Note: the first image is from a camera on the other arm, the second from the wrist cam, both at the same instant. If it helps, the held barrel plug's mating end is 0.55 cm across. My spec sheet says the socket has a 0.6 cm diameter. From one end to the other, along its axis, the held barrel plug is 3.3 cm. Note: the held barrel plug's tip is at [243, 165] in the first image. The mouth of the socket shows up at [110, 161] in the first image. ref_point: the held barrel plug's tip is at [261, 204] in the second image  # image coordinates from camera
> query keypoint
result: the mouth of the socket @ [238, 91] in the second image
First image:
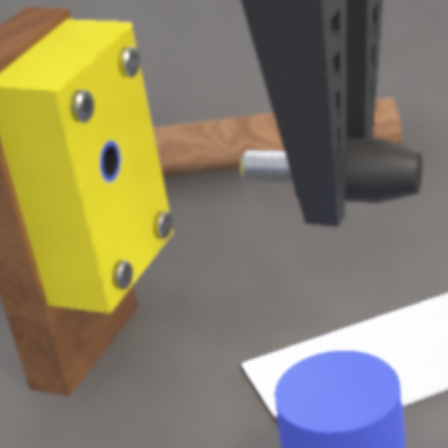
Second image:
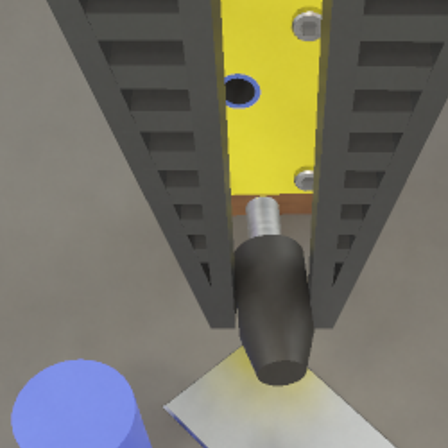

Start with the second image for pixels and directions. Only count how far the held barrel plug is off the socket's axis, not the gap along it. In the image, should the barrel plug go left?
Yes
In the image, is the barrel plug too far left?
No
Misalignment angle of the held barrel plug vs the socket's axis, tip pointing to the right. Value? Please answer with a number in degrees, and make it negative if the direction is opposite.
-5.5
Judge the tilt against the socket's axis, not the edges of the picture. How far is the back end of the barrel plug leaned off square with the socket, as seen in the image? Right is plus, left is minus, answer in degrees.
5.5°
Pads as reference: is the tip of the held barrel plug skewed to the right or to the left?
Left
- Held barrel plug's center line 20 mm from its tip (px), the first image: [349, 170]
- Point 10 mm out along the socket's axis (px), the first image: [158, 165]
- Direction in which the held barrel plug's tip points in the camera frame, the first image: [-0.97, -0.07, 0.22]
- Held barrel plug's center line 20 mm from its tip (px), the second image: [273, 303]
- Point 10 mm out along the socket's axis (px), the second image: [237, 132]
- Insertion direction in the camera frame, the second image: [-0.01, -0.88, 0.47]
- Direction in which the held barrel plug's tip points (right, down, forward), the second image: [-0.10, -0.88, 0.46]
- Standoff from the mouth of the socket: 25.1 mm
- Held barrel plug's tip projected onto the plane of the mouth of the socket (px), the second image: [262, 95]
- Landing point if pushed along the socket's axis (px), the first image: [121, 155]
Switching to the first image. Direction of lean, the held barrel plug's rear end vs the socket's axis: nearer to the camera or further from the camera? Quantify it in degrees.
5.0 deg further
